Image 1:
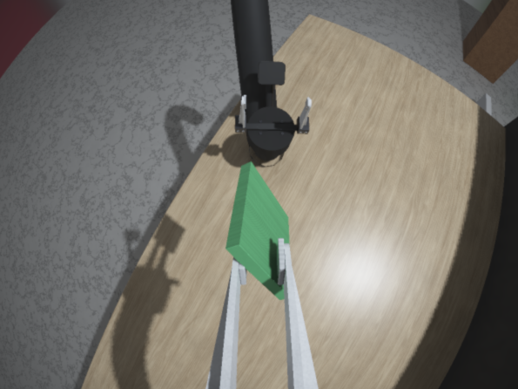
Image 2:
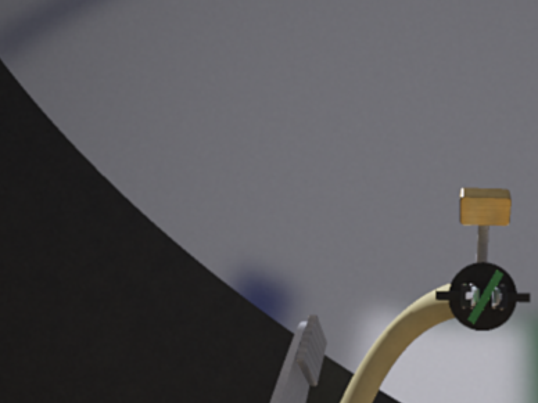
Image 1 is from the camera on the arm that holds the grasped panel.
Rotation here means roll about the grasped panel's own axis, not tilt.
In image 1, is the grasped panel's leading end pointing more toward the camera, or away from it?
away
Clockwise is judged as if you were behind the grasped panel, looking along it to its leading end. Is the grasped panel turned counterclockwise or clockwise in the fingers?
counterclockwise
